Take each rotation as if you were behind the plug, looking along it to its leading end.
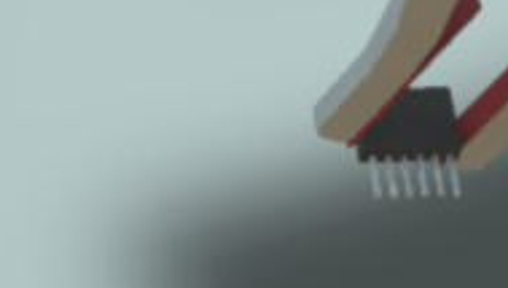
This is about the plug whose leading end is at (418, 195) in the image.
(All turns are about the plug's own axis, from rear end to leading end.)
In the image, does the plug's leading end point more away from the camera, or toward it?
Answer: Toward

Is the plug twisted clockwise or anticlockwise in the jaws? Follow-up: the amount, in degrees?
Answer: 21° clockwise

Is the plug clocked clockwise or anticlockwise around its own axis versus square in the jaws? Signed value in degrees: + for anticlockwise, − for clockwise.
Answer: -21
